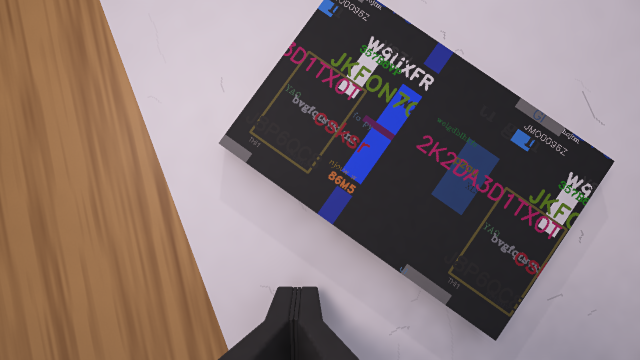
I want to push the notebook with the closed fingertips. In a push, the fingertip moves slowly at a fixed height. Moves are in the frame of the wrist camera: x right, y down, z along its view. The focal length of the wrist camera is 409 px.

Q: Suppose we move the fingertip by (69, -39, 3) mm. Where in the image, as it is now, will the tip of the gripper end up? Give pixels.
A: (464, 215)

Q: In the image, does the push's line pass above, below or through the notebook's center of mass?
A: Below it

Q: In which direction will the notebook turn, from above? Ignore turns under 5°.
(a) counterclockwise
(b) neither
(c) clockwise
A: a

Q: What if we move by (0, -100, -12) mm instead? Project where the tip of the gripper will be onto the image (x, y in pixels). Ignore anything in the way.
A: (296, 58)
